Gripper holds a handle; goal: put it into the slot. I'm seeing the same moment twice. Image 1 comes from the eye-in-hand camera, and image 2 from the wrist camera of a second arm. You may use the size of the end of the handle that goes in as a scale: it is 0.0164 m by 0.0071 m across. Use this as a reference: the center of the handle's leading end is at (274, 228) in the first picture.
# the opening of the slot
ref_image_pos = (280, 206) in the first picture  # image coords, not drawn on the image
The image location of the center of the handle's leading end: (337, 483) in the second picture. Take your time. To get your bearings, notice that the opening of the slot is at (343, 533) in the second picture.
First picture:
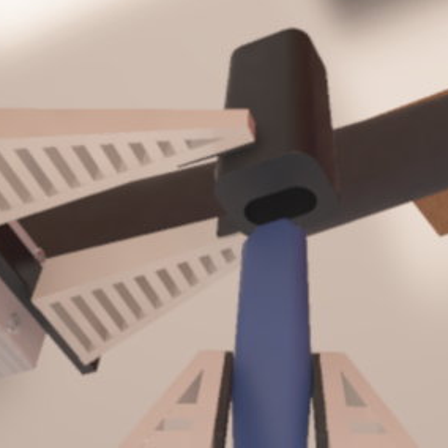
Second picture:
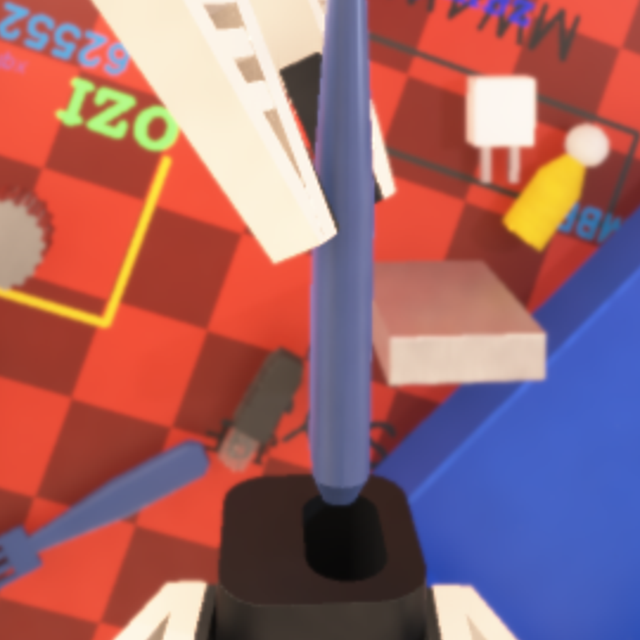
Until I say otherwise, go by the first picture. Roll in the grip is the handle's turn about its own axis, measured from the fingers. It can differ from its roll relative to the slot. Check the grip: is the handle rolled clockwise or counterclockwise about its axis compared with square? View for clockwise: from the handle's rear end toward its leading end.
Counterclockwise
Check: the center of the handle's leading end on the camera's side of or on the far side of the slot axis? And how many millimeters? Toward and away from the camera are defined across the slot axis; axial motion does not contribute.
0.5 mm to the camera's side
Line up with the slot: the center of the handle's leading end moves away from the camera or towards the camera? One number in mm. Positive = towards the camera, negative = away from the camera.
-0.5
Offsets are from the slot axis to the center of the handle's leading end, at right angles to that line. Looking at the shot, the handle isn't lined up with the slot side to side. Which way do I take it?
Right
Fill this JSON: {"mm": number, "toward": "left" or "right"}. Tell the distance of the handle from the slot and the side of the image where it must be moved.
{"mm": 1.4, "toward": "right"}
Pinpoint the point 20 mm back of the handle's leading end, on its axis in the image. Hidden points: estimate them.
(273, 303)
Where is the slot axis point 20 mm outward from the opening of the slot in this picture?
(279, 276)
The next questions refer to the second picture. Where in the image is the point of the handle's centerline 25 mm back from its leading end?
(340, 290)
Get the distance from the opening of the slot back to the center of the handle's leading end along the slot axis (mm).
7.1
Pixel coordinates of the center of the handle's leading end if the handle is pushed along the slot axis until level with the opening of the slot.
(335, 538)
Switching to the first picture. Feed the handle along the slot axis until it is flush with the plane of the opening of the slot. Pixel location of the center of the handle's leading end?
(274, 205)
